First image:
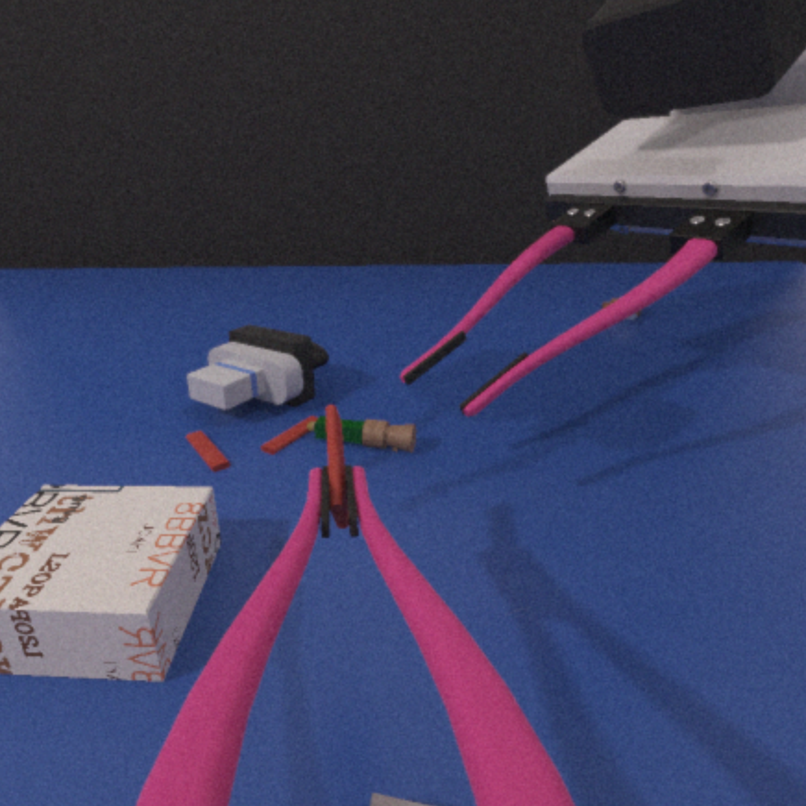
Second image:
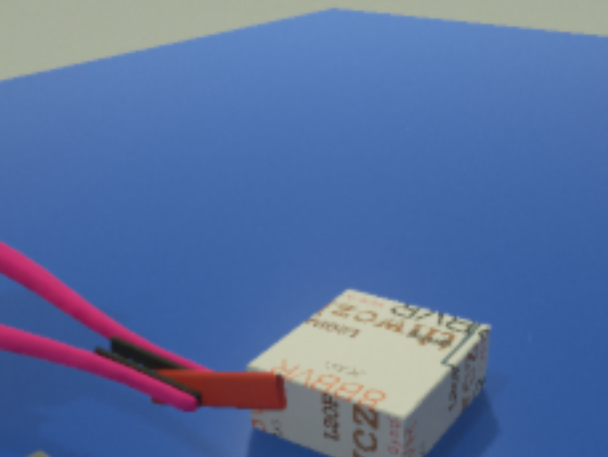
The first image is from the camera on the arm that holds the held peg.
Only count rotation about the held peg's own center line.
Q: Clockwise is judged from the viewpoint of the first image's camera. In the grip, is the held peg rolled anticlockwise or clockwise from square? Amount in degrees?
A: 13° anticlockwise
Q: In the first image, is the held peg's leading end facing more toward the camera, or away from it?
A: Away
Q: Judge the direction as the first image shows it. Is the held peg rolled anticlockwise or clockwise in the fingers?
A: Anticlockwise
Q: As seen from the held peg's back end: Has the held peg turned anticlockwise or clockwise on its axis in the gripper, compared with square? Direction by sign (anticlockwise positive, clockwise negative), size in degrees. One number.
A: 13
